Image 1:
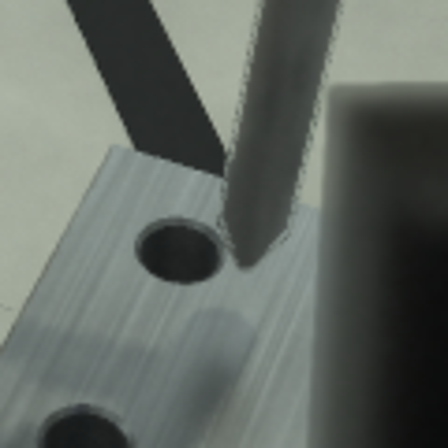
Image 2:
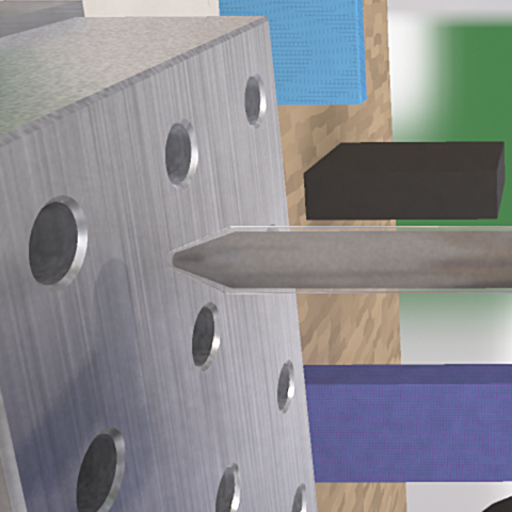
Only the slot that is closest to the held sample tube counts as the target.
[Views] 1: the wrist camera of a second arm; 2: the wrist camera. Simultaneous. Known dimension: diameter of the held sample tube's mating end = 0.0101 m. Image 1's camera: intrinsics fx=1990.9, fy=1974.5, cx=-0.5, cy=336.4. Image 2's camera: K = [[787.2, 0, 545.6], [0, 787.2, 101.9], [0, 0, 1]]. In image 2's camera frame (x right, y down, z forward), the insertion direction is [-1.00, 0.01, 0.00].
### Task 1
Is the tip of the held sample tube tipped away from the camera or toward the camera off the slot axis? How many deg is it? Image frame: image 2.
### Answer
0°
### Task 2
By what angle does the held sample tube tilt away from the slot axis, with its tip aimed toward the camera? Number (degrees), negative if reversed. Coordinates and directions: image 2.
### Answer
0
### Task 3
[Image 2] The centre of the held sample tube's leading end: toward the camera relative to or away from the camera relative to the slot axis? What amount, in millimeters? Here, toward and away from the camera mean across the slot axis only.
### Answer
away, 12.9 mm
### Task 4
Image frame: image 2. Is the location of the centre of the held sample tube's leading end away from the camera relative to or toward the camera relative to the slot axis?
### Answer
away
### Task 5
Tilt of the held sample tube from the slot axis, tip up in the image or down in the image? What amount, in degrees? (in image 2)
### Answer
0°
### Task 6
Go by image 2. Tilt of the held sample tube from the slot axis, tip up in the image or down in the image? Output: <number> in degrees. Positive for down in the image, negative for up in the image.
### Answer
0
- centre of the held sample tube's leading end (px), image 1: [244, 266]
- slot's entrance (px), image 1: [180, 250]
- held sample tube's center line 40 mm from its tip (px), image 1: [292, 42]
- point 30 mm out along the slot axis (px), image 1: [208, 93]
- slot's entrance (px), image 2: [59, 243]
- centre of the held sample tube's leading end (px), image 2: [170, 259]
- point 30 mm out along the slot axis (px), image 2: [278, 241]
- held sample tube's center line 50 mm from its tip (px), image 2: [498, 259]
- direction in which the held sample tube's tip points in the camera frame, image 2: [-1.00, 0.00, 0.00]
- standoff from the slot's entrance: 9.3 mm
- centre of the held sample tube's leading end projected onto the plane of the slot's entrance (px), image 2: [109, 260]
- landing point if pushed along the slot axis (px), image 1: [234, 311]
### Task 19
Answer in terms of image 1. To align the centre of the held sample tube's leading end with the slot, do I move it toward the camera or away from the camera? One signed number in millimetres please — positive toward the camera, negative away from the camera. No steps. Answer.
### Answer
-9.6
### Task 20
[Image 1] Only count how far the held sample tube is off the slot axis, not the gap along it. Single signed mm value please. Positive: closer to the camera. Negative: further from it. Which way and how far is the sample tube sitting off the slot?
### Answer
9.6
